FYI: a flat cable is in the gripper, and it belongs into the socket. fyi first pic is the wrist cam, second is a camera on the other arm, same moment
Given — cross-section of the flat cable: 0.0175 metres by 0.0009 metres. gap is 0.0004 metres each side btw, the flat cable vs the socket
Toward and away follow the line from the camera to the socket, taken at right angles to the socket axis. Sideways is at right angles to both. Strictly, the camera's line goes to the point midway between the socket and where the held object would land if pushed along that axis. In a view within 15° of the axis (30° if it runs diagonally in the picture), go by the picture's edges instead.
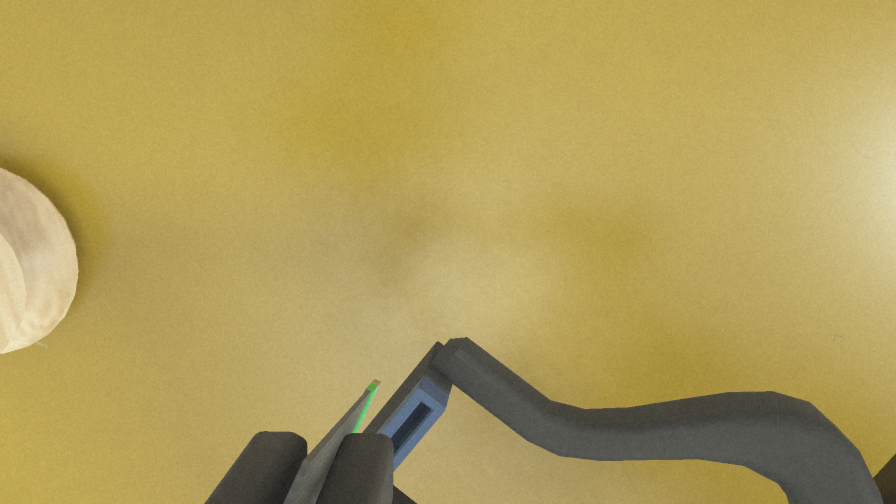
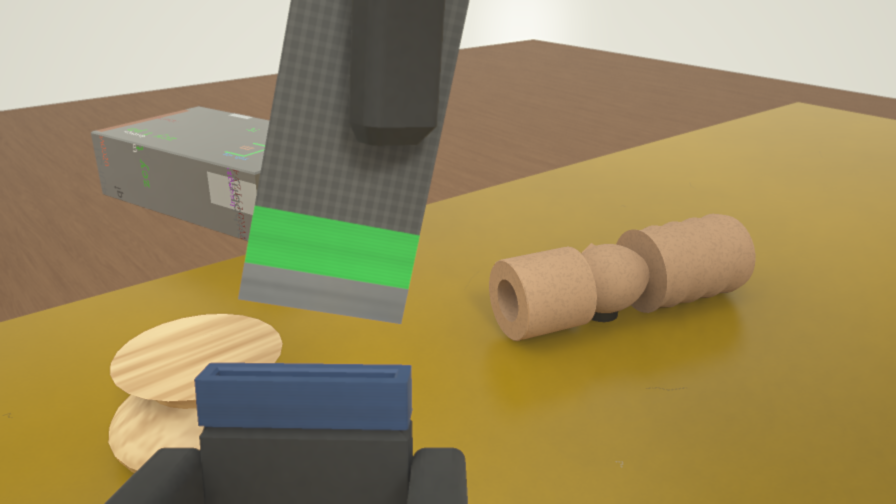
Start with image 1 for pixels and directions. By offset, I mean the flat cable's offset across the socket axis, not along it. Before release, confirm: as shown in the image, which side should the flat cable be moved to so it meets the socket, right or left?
Right
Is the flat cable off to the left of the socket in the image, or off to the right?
It's off to the left.
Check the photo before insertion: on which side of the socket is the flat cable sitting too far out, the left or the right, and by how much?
The left, 5.2 mm
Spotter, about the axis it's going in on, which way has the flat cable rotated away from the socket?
Counterclockwise
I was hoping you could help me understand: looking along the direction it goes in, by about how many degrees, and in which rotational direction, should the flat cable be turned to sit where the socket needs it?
14° clockwise
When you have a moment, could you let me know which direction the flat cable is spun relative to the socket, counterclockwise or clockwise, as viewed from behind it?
Counterclockwise
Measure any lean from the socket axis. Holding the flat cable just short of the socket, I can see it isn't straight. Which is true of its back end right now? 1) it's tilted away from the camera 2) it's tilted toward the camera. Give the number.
2
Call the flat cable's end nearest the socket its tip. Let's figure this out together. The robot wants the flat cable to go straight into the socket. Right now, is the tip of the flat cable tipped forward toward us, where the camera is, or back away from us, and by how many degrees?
Back away from us, 13 degrees.
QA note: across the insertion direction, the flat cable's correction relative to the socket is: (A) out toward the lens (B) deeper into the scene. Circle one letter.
B
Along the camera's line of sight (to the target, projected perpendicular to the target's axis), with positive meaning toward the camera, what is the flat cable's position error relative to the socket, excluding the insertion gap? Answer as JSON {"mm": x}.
{"mm": 2.0}
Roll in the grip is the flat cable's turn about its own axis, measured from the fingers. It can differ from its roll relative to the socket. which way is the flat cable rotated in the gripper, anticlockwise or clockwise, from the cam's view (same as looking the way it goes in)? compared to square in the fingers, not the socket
clockwise
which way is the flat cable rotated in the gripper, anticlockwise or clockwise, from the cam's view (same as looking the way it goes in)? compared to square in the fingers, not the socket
clockwise
